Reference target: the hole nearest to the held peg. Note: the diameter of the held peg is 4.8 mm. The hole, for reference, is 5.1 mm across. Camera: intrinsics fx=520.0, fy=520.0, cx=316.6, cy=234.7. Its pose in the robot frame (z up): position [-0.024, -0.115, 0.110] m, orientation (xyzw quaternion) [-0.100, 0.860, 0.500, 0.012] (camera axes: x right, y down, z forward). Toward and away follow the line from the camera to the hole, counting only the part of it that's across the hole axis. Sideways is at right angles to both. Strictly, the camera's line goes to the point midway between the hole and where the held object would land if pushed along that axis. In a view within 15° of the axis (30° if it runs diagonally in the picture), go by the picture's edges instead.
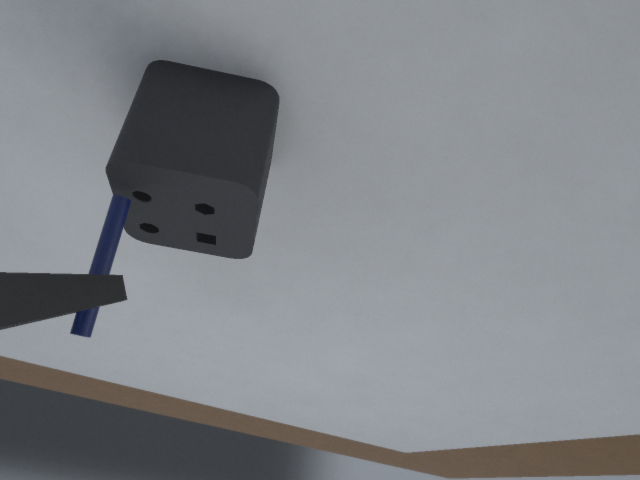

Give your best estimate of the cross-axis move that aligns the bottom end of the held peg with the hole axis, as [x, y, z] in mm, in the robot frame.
[-3.8, 3.2, 0.0]
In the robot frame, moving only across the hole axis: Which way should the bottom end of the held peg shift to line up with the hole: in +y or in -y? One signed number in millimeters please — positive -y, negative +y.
-3.2
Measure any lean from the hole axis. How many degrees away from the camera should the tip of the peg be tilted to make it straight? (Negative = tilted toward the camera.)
13°
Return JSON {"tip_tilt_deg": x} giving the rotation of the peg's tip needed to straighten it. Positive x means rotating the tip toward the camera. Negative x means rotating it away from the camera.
{"tip_tilt_deg": -13}
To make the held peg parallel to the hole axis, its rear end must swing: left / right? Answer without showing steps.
Left
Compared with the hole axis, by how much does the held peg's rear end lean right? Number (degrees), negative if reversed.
+3
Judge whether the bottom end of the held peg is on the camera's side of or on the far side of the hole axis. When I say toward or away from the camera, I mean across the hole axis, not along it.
Camera's side
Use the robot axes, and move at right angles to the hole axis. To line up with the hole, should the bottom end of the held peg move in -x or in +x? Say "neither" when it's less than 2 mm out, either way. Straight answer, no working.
-x
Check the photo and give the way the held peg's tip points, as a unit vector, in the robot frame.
[-0.02, -0.23, -0.97]
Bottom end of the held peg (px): x=121, y=198
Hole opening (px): x=141, y=197
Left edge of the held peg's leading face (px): x=112, y=196
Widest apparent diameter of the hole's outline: 20 px
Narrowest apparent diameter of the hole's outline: 9 px
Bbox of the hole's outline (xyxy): [132, 191, 151, 202]
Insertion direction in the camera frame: [0.12, -0.86, 0.50]
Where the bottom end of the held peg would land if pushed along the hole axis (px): x=125, y=188
